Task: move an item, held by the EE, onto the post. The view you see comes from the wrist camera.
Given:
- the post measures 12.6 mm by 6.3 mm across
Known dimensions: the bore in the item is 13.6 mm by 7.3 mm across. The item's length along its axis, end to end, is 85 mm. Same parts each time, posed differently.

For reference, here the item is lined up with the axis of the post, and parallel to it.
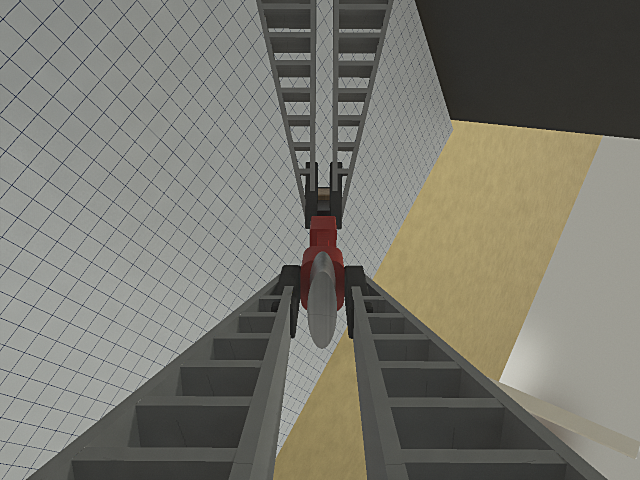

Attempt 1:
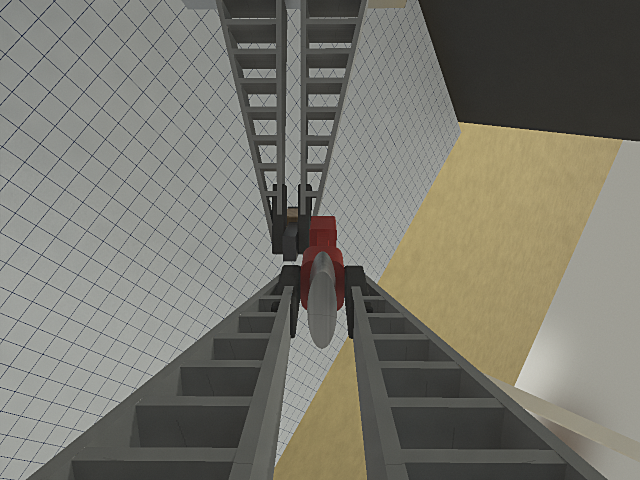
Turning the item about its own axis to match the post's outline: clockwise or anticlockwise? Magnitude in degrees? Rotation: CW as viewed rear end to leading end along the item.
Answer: 0 degrees
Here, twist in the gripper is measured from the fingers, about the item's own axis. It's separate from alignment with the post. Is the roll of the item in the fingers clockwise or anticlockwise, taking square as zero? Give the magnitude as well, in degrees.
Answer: 0 degrees
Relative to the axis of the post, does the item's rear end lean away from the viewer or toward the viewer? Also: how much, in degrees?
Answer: Toward, 1 degree
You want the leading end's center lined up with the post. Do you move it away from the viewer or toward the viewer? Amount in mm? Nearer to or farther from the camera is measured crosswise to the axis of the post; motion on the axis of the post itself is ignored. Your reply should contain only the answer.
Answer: Away, 13.4 mm
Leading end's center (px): [323, 234]
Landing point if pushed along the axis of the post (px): [323, 230]
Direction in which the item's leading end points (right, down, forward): [0.00, -0.28, 0.96]

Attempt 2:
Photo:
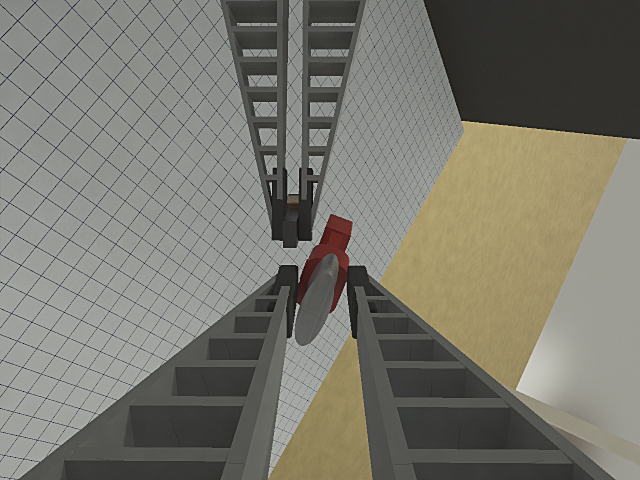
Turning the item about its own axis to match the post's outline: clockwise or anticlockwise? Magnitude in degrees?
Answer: Anticlockwise, 20 degrees
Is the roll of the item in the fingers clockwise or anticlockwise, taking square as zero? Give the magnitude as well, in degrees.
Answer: Clockwise, 20 degrees
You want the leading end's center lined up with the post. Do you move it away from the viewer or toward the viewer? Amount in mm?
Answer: Away, 5.5 mm
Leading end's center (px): [335, 234]
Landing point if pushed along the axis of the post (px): [335, 234]
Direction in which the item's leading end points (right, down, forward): [0.09, -0.28, 0.96]

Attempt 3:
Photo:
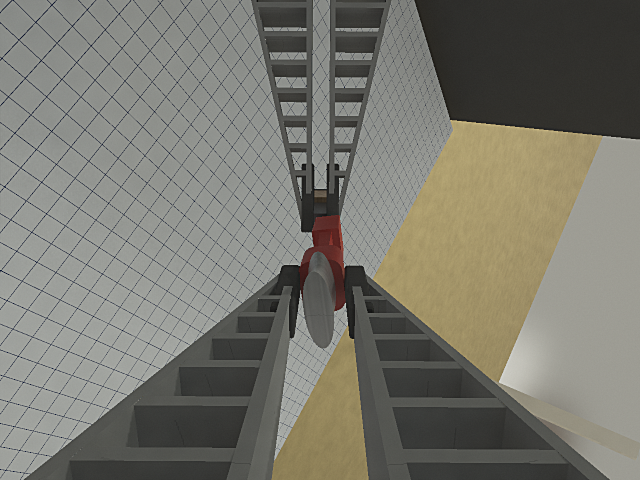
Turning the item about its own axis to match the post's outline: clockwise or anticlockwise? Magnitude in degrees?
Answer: Clockwise, 7 degrees
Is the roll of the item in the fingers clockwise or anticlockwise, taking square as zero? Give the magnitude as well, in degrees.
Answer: Anticlockwise, 7 degrees
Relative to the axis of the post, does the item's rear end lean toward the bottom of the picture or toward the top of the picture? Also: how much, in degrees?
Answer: 0 degrees
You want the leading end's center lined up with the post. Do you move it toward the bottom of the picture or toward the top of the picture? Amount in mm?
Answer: Down, 0.3 mm
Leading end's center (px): [329, 234]
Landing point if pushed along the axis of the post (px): [329, 225]
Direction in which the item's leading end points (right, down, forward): [0.05, -0.28, 0.96]

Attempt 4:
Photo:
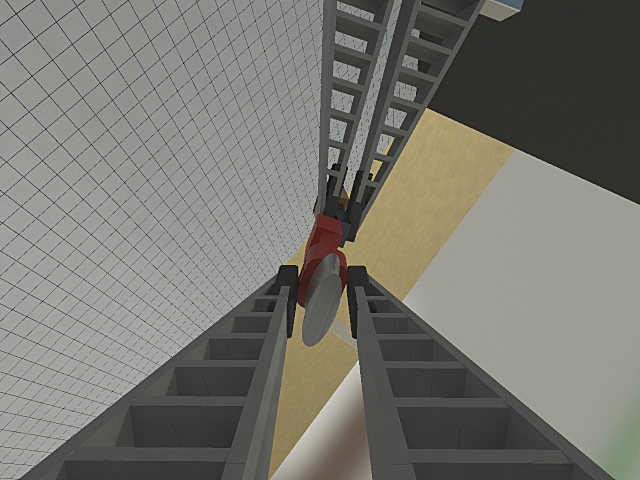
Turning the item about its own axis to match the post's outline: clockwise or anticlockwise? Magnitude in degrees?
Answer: Anticlockwise, 3 degrees
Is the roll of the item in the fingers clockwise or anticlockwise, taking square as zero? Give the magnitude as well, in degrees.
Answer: Clockwise, 20 degrees
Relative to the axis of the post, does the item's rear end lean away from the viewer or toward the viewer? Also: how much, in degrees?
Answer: Toward, 10 degrees
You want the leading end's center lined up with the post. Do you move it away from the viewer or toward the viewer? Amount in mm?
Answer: Away, 5.2 mm
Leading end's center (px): [322, 234]
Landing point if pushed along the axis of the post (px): [321, 230]
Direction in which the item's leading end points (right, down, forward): [0.00, -0.28, 0.96]

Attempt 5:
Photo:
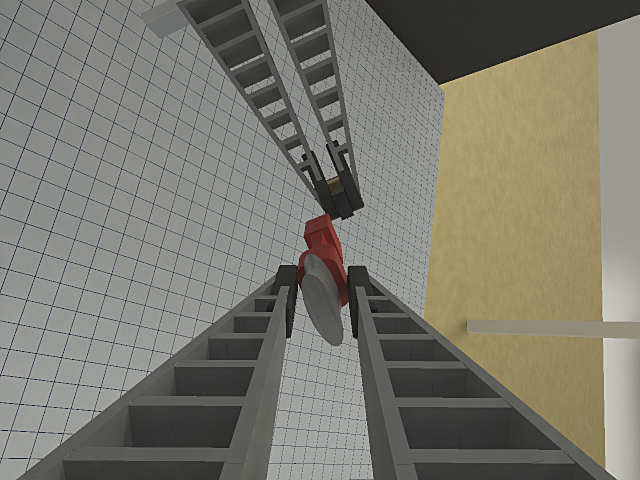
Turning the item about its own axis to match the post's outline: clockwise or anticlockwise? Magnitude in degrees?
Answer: Anticlockwise, 1 degree
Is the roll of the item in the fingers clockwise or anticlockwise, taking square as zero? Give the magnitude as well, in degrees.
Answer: Anticlockwise, 22 degrees
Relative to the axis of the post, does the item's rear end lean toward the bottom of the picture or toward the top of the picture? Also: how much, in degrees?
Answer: Down, 3 degrees
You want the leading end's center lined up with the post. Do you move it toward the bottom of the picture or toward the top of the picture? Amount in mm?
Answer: Up, 12.1 mm
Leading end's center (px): [323, 234]
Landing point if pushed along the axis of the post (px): [323, 231]
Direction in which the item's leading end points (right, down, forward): [0.00, -0.28, 0.96]

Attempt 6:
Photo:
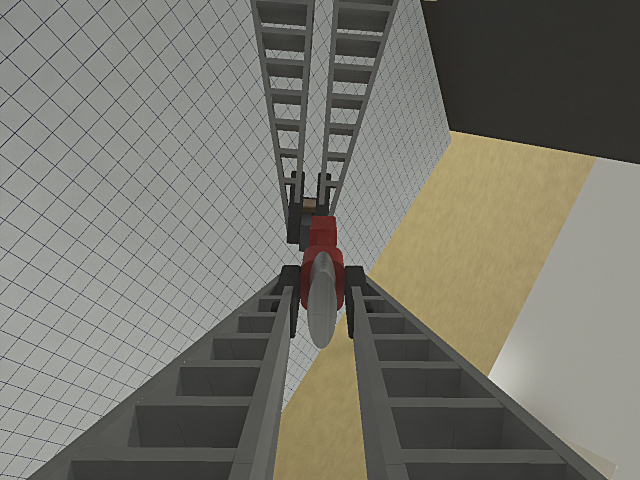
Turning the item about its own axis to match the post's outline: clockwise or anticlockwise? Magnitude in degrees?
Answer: Clockwise, 3 degrees
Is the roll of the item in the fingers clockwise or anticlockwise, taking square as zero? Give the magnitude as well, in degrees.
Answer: Clockwise, 1 degree
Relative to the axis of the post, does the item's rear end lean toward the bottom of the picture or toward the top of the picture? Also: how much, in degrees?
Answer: 0 degrees
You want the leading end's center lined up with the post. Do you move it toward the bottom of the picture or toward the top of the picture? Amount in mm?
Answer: Down, 2.4 mm
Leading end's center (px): [323, 234]
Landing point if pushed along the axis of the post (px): [323, 233]
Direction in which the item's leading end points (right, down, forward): [0.00, -0.28, 0.96]

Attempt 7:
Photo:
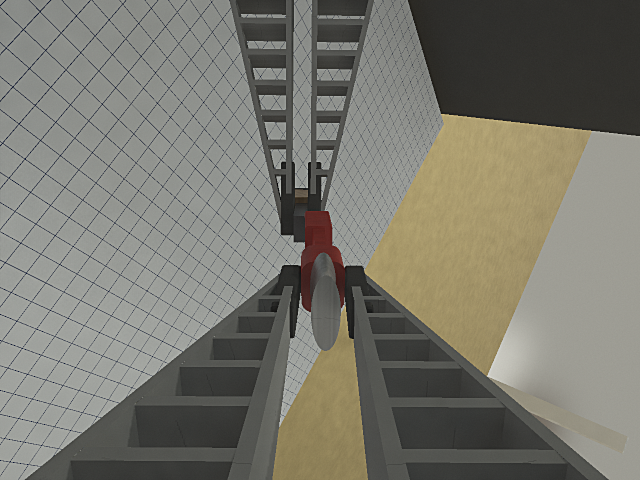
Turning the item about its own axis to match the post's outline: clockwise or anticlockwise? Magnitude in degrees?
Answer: 0 degrees
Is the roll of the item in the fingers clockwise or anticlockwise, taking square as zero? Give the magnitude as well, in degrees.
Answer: 0 degrees
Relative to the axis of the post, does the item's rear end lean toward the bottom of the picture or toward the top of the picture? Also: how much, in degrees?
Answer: Down, 1 degree
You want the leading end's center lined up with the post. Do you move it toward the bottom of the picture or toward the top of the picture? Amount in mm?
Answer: Down, 0.2 mm
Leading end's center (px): [316, 229]
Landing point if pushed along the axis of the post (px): [316, 228]
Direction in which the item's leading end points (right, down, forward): [-0.04, -0.32, 0.95]
